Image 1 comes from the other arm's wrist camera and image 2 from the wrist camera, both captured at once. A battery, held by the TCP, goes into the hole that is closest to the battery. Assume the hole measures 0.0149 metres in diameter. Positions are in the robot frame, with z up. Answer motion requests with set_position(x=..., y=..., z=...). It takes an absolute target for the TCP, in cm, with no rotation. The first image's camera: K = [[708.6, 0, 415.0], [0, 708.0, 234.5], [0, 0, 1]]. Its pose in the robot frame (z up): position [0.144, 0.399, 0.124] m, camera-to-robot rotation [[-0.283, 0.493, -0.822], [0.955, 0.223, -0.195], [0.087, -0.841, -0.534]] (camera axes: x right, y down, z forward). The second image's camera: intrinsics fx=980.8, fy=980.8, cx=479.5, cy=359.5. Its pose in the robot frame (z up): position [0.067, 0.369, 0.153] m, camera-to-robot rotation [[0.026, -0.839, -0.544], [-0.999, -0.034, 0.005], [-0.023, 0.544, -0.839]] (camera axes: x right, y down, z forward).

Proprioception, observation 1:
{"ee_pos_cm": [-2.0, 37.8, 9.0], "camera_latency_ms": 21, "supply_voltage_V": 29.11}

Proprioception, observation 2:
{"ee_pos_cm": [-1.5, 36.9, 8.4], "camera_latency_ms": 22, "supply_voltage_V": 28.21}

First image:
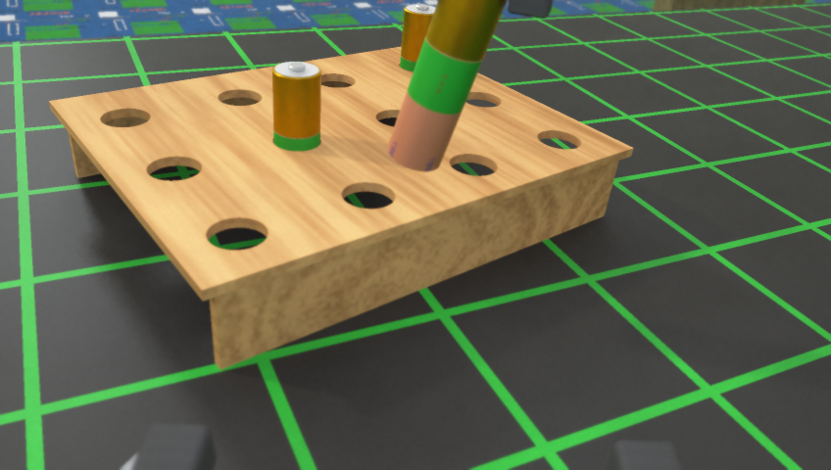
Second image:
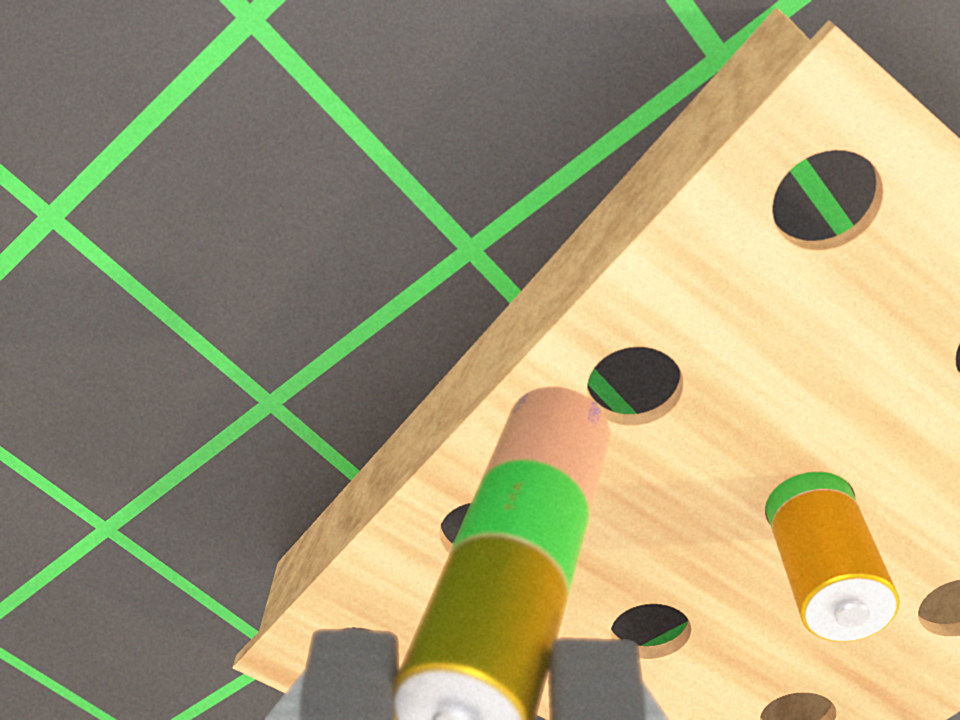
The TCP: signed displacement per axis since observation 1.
[0.5, -0.9, -0.6]
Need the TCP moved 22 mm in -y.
set_position(x=-1.5, y=34.7, z=8.4)
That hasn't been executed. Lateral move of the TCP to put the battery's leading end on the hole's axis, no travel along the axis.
set_position(x=-1.9, y=35.6, z=8.4)
